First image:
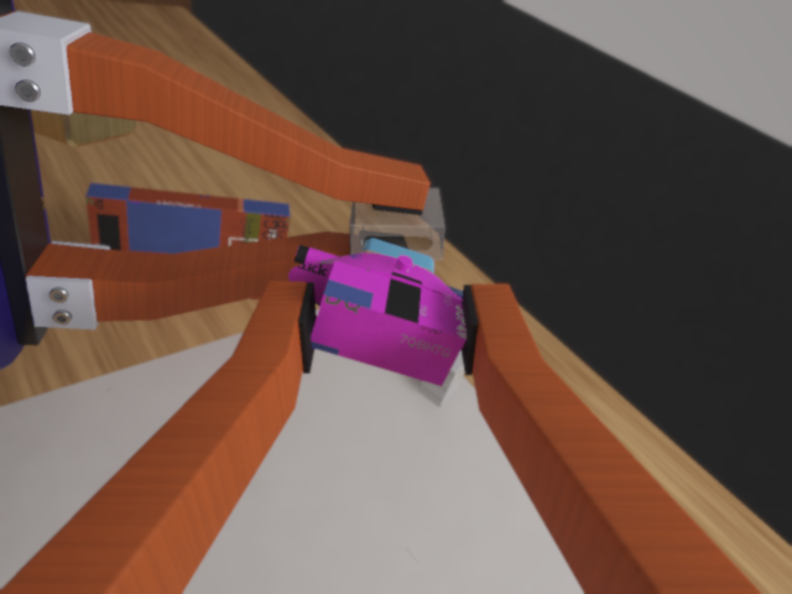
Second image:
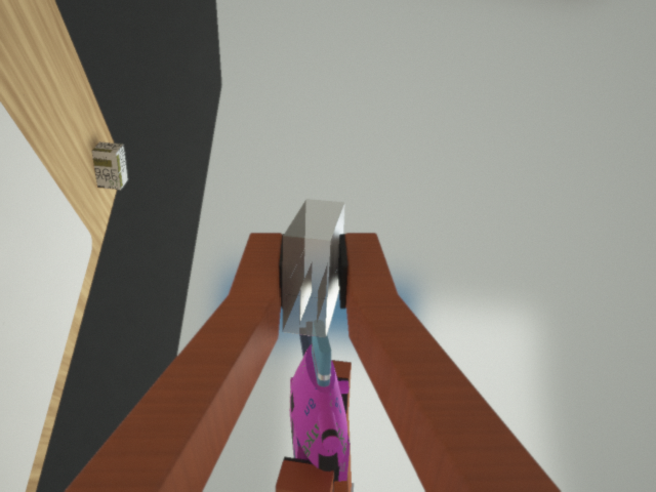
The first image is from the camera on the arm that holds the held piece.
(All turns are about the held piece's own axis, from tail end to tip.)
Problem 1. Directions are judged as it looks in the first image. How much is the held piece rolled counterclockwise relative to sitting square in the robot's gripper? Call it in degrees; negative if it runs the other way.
-17
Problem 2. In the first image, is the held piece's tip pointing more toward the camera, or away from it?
Away
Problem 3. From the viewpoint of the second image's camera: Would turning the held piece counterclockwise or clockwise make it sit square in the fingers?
Clockwise
